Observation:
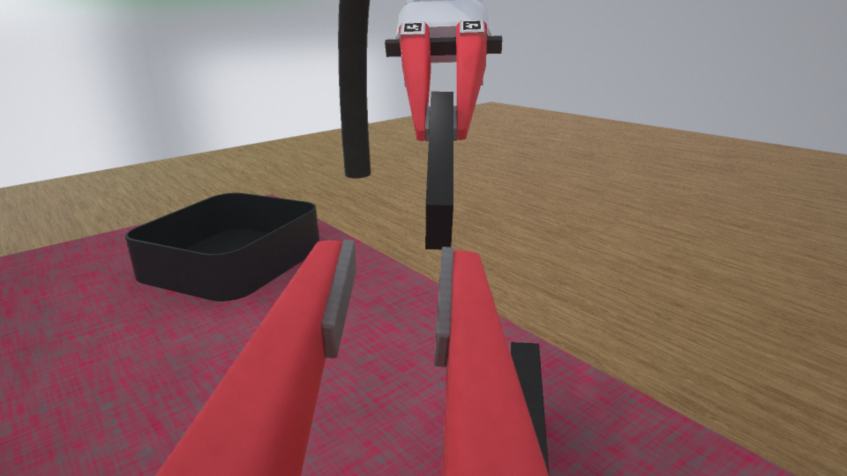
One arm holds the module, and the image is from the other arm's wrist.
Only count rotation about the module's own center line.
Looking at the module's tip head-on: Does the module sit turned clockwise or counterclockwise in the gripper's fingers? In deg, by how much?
3.2° clockwise
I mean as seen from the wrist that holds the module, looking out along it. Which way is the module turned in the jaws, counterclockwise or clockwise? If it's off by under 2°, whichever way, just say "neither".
counterclockwise
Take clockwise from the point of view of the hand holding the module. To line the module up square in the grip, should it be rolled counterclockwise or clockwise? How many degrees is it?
3.2° clockwise
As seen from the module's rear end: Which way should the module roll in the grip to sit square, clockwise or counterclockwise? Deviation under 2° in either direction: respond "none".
clockwise
